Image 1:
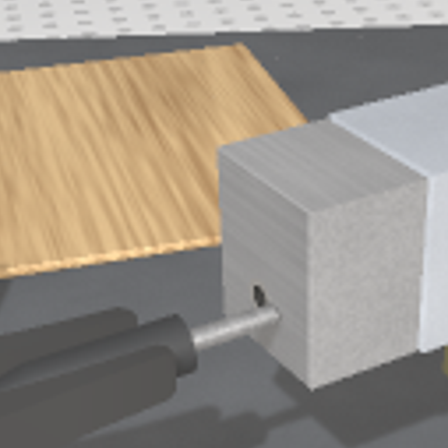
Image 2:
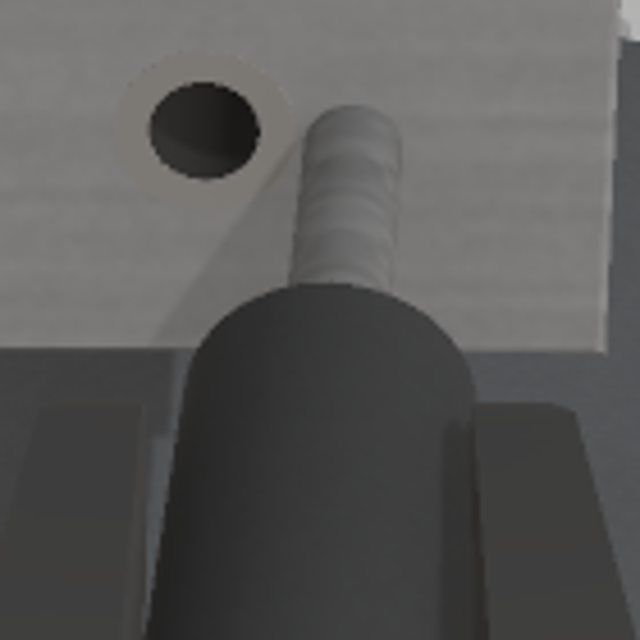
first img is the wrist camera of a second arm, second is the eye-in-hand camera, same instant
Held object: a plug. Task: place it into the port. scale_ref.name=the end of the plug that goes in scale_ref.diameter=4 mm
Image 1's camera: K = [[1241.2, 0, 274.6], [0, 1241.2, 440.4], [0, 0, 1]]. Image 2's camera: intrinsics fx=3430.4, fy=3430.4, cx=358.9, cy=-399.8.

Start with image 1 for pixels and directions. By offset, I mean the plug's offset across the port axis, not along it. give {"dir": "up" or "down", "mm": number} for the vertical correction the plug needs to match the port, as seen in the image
{"dir": "up", "mm": 4}
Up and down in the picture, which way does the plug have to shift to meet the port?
Up
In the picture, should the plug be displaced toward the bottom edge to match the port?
No
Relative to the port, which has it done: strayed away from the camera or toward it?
toward
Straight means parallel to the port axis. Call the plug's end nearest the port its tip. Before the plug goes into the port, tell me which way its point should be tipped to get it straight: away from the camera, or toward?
Away
